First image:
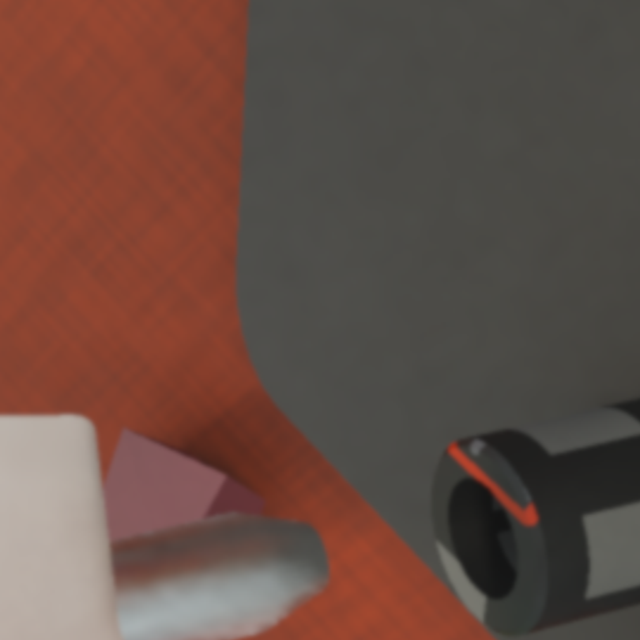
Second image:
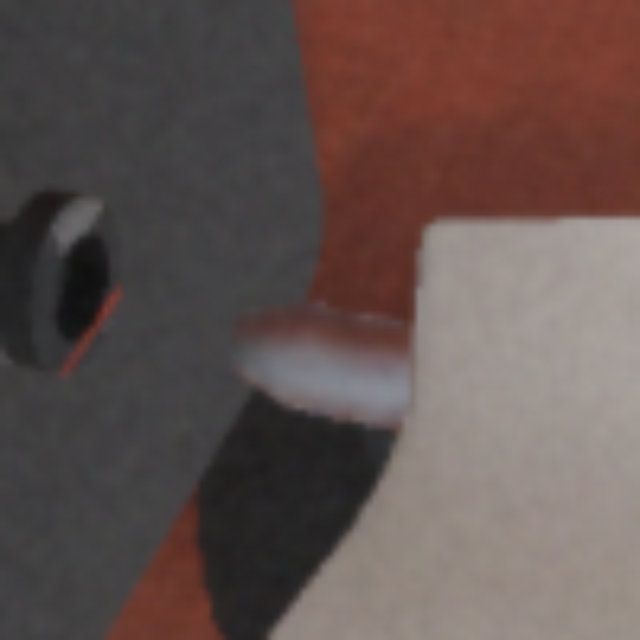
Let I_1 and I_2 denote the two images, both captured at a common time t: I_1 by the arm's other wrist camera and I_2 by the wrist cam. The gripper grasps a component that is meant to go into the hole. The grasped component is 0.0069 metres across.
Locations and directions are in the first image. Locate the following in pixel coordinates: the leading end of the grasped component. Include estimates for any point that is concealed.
(312, 556)
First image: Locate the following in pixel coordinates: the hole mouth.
(482, 538)
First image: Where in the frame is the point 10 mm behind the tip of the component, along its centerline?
(152, 594)
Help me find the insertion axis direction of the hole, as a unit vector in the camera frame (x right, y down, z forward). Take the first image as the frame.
[0.95, -0.18, 0.26]
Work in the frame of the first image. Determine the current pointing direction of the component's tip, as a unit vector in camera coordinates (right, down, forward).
[0.95, -0.18, 0.26]
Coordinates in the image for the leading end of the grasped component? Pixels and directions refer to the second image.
(241, 342)
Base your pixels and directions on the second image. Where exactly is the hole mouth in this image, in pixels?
(81, 287)
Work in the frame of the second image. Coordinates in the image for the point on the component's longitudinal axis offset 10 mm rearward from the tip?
(382, 372)
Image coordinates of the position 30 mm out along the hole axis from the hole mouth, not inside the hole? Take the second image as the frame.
(506, 377)
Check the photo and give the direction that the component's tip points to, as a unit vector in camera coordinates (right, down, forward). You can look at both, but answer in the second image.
[-0.94, -0.21, 0.27]
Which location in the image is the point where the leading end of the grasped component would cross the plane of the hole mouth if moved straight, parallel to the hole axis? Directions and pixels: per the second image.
(86, 308)
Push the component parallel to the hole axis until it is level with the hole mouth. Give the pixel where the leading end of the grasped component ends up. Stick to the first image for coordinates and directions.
(486, 514)
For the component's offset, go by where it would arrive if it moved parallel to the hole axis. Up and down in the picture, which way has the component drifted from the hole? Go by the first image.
Up
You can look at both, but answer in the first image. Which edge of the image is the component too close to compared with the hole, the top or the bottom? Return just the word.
top
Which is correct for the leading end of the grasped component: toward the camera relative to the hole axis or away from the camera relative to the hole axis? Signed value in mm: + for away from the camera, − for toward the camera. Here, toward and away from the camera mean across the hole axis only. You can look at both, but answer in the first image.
-1.3
